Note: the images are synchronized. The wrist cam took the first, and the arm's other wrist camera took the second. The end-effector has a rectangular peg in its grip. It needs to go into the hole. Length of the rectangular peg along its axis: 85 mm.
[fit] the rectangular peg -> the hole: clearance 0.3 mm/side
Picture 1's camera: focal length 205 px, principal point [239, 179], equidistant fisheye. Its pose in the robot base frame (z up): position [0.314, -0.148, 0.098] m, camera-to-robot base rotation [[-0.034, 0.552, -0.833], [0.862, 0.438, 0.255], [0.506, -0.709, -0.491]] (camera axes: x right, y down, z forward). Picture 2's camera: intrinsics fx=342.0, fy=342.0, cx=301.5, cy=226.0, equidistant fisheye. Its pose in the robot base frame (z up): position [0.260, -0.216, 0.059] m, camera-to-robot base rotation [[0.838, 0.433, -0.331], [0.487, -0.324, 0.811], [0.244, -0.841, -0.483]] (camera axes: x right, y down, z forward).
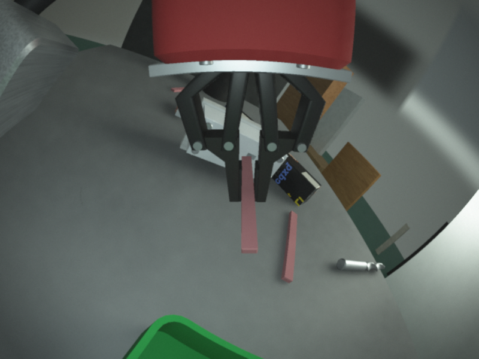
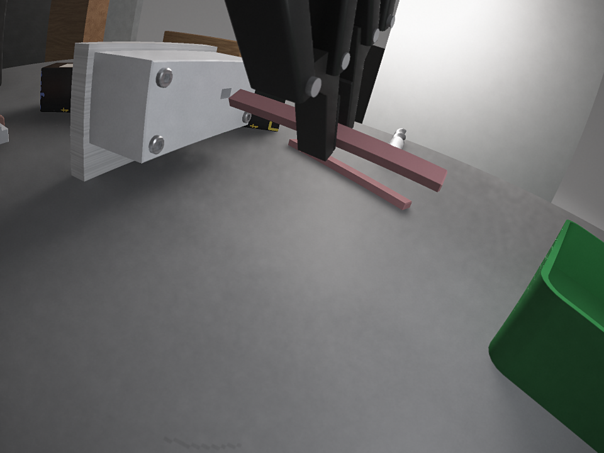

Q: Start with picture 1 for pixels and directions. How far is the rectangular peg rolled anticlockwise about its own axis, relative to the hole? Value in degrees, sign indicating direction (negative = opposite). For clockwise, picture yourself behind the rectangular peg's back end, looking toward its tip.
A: 30
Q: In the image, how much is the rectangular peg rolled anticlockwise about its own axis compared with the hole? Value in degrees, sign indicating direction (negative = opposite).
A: 30
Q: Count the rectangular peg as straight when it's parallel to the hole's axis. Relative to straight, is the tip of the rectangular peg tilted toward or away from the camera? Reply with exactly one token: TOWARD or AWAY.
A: AWAY
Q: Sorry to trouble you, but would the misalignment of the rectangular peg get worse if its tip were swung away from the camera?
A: Yes
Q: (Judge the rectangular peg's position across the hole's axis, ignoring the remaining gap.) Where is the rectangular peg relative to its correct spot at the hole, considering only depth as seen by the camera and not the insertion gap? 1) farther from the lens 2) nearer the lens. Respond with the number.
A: 2
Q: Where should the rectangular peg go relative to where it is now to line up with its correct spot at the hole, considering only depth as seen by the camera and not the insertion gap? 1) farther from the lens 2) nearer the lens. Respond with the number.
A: 1
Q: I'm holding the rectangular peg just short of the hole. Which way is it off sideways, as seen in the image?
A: Left.
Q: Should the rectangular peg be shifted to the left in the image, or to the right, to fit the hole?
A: It should be shifted to the right.
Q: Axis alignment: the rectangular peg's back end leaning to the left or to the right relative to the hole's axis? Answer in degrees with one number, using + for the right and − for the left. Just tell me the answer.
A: -7
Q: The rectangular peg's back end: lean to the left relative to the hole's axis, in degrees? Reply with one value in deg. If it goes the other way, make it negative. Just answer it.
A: 7
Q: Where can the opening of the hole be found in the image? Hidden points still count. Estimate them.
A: [251, 156]
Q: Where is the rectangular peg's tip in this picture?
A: [246, 158]
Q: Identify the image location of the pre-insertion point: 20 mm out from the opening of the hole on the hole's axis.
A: [256, 171]
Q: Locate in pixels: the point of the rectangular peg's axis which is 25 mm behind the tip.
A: [247, 176]
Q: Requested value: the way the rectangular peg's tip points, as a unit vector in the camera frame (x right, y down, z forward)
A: [0.01, -0.58, 0.81]
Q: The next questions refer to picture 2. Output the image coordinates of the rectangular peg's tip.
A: [234, 97]
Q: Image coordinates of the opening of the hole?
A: [226, 93]
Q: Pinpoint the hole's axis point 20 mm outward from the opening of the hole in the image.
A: [268, 104]
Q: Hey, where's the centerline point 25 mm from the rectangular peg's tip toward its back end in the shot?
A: [286, 115]
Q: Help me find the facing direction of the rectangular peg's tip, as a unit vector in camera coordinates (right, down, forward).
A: [-0.85, -0.44, 0.29]
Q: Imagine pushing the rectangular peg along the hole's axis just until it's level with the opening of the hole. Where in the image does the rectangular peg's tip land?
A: [218, 92]
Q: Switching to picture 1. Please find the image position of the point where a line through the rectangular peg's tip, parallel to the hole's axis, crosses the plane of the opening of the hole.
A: [244, 152]
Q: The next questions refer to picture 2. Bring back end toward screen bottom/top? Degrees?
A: Toward screen top, 3°
